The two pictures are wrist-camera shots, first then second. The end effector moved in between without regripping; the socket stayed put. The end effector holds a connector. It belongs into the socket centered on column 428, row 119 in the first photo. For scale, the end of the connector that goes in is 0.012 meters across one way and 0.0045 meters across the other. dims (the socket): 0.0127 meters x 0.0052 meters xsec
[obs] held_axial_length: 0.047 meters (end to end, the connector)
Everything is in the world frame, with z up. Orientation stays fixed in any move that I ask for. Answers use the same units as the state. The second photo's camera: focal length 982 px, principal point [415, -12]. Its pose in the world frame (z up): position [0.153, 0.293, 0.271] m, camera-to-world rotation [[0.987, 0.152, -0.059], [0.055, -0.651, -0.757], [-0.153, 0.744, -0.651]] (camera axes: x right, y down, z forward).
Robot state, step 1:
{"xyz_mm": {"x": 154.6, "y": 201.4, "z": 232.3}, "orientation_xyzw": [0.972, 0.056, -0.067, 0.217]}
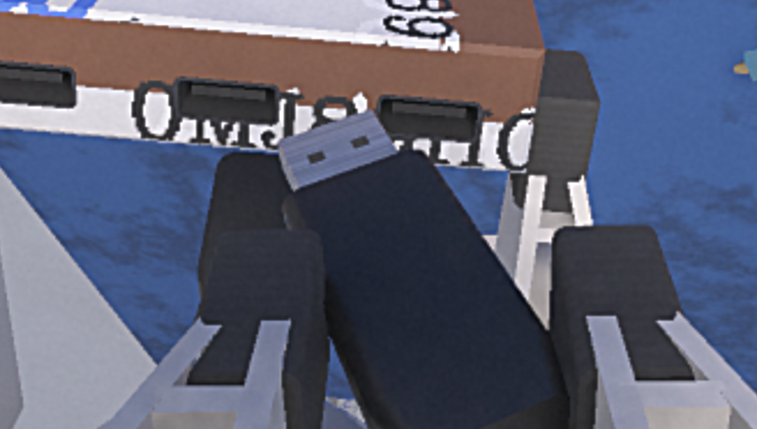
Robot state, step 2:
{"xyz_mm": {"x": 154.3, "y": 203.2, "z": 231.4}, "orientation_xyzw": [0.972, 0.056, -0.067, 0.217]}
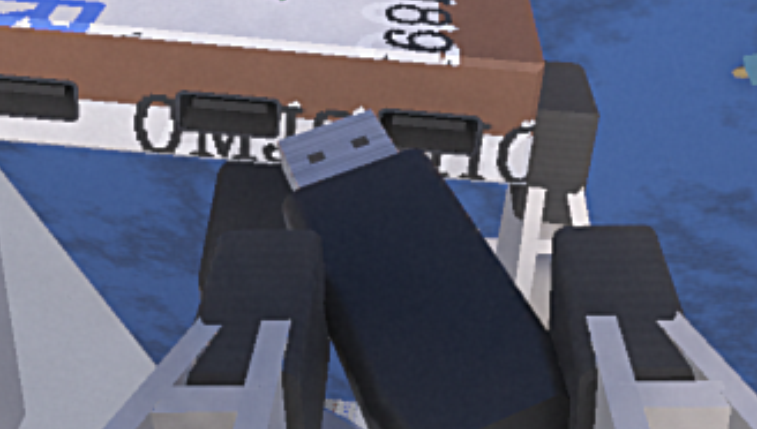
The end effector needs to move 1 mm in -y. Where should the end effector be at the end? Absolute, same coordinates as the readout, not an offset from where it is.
{"x": 154.3, "y": 202.2, "z": 231.4}
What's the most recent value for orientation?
[0.972, 0.056, -0.067, 0.217]
